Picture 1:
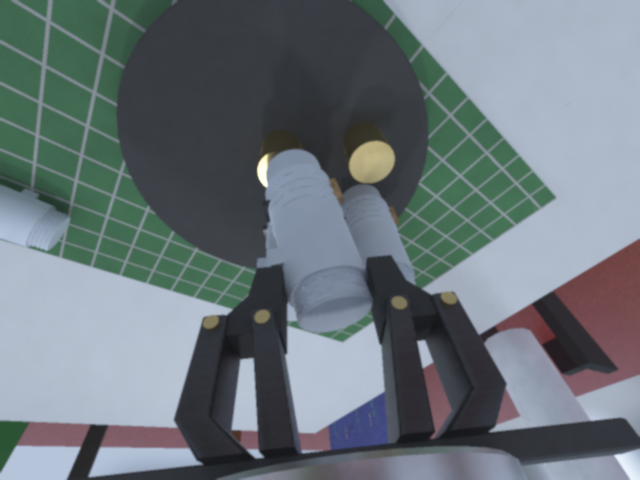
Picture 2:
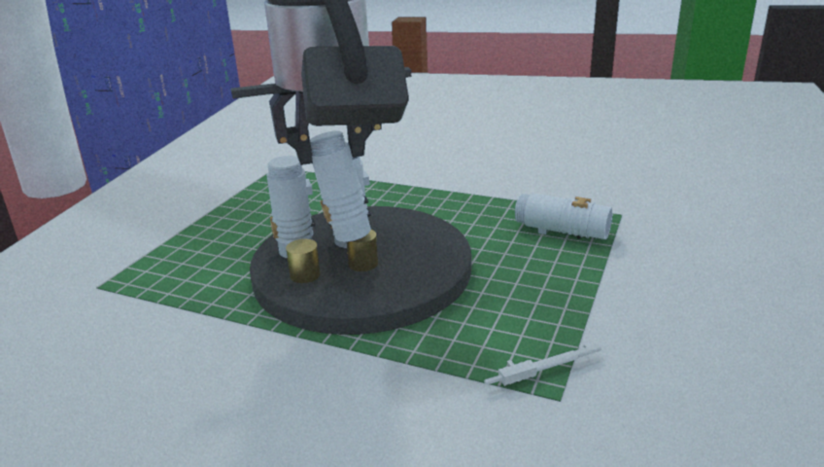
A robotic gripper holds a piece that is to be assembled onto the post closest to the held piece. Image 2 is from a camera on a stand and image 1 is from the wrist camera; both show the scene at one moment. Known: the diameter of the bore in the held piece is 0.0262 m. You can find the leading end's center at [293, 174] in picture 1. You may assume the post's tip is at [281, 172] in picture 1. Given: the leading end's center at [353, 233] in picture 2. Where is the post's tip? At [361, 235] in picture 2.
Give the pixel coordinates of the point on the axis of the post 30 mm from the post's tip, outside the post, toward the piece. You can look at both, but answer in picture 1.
[280, 205]

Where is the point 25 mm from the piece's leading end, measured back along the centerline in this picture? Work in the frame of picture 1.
[302, 205]

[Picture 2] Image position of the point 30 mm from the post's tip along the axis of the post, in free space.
[358, 201]

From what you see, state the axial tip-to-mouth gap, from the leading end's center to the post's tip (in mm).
3.0

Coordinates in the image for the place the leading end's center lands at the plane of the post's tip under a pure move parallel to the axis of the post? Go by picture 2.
[353, 236]

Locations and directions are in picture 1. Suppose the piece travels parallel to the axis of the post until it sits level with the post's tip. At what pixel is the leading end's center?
[293, 171]

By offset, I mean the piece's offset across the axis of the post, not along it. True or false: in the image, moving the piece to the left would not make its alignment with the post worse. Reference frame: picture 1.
True

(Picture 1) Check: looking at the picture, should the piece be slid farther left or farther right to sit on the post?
Farther left

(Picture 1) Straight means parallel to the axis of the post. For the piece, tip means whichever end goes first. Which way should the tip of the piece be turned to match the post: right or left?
Right

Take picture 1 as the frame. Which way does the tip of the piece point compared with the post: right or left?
Left

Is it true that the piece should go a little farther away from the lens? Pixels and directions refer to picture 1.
Yes

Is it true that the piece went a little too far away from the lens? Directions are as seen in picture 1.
No

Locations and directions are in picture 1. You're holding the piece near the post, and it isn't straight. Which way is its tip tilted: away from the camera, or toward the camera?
toward

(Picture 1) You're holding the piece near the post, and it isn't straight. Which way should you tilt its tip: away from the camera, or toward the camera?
away
